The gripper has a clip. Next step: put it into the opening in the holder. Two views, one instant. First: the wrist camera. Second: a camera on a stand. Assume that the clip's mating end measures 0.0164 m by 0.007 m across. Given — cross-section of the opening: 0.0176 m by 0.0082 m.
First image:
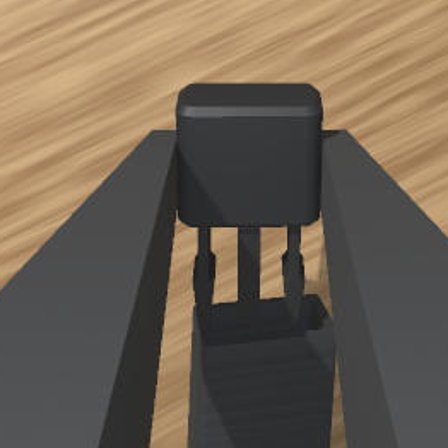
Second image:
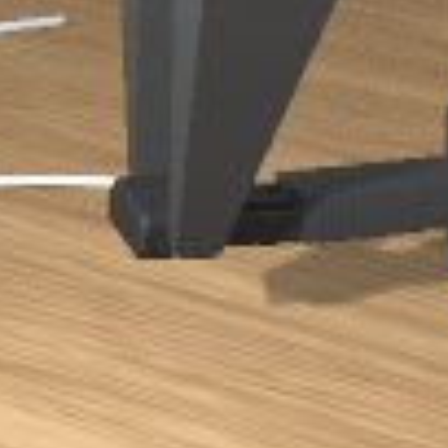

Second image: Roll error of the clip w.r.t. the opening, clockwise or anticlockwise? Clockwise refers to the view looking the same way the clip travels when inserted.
clockwise
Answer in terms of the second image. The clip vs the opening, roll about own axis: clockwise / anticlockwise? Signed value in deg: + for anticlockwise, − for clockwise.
-12.9
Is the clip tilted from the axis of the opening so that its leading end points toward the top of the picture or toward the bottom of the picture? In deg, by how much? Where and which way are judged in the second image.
down, 3.7 degrees
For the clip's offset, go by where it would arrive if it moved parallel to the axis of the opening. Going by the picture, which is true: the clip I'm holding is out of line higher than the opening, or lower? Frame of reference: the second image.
lower
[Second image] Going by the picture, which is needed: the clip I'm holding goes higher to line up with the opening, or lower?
higher
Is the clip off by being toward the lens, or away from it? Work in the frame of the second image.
Toward the lens, 2.3 mm.
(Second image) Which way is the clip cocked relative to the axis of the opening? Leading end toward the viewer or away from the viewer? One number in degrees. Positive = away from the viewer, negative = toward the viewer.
+5.0
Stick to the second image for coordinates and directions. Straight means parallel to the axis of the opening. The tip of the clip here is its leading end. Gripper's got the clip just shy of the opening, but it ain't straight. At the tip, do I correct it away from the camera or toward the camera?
Toward
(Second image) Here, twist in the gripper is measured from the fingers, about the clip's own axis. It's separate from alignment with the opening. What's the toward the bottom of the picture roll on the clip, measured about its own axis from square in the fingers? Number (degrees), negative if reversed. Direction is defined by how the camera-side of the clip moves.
0.0
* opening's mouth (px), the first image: (264, 318)
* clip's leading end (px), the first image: (248, 312)
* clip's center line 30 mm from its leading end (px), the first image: (249, 130)
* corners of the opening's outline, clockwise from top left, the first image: (202, 309), (312, 298), (328, 328), (211, 341)
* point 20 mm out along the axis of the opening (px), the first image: (270, 193)
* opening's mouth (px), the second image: (289, 208)
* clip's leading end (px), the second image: (288, 211)
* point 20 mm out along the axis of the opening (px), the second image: (196, 218)
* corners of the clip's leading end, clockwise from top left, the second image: (278, 180), (304, 213), (298, 243), (272, 210)
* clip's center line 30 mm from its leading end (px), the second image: (149, 217)
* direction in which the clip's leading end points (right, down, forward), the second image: [0.84, 0.02, 0.54]
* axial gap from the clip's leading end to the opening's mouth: 0.12 cm
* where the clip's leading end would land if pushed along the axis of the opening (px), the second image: (293, 211)
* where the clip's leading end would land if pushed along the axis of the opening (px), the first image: (248, 320)
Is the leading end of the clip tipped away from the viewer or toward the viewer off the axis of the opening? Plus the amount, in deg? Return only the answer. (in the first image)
away, 5.8 degrees
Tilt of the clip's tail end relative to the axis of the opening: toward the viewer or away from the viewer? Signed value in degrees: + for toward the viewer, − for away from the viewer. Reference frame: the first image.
+5.8
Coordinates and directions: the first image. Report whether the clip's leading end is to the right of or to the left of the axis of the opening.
left
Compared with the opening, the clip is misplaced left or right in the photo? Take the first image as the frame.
Left
